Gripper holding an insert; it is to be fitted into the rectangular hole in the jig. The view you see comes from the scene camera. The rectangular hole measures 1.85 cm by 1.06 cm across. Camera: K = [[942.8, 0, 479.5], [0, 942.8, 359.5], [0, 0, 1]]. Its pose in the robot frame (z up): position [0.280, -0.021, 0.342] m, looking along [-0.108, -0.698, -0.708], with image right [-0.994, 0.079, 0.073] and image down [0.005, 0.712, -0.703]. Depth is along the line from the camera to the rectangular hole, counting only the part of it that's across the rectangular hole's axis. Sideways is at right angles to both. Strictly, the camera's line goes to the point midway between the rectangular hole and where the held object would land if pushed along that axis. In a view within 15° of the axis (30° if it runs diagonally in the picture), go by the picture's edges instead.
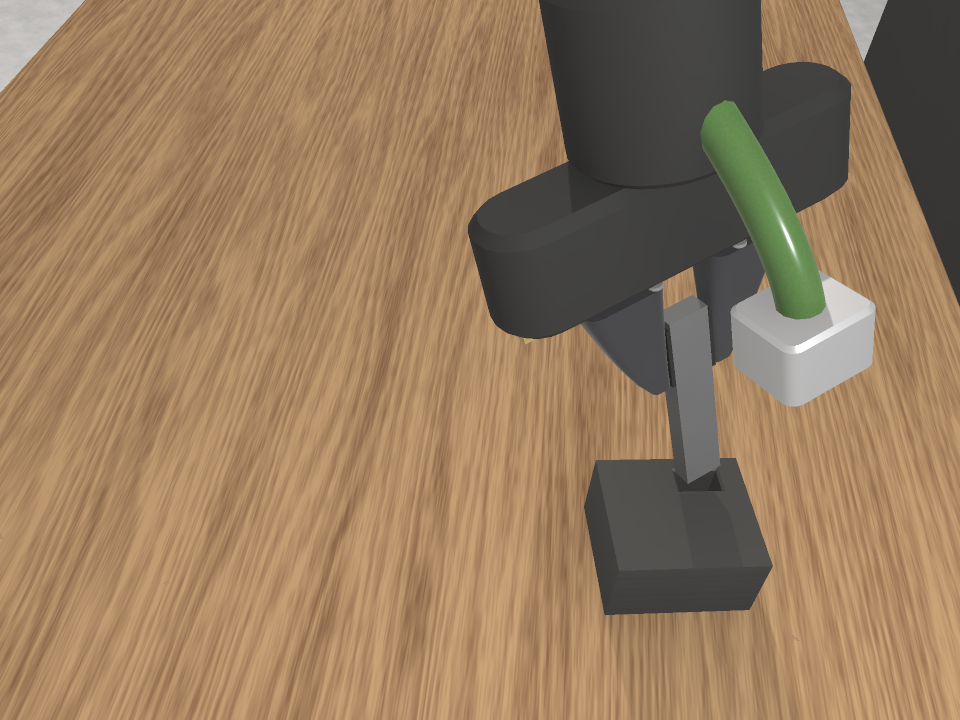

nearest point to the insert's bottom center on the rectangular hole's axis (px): [702, 469]
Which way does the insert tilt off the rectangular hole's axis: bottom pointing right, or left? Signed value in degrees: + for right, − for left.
17
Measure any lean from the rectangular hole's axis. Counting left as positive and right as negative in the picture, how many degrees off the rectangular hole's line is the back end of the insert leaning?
17°
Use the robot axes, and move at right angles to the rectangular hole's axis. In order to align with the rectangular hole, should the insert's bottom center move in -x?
yes
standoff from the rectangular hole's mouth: 7 mm
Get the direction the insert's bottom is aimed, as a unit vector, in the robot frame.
[-0.28, 0.11, -0.95]
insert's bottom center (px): [697, 468]
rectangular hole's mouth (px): [698, 479]
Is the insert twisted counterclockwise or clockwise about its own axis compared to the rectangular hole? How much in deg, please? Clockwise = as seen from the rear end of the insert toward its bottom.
counterclockwise, 23°
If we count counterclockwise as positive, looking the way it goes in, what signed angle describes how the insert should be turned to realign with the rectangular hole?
-23°
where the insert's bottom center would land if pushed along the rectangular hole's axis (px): [693, 478]
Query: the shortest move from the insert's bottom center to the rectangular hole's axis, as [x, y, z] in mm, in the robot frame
[-1.7, 0.5, 0.0]
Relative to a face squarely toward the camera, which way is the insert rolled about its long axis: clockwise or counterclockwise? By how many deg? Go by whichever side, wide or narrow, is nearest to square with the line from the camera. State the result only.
counterclockwise, 33°
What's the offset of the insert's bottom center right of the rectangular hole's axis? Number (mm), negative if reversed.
-2
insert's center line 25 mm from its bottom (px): [693, 426]
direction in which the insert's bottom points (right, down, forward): [0.22, 0.75, 0.63]
